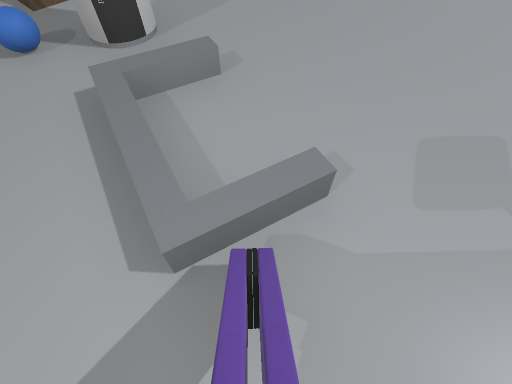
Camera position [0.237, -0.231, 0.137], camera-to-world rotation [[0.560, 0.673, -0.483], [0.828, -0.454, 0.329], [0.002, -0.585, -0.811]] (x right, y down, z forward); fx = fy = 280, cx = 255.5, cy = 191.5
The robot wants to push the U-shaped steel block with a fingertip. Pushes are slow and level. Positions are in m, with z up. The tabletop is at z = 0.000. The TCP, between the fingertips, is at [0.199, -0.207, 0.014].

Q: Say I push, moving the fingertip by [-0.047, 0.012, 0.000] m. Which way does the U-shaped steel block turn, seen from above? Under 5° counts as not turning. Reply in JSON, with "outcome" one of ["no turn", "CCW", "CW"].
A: {"outcome": "no turn"}
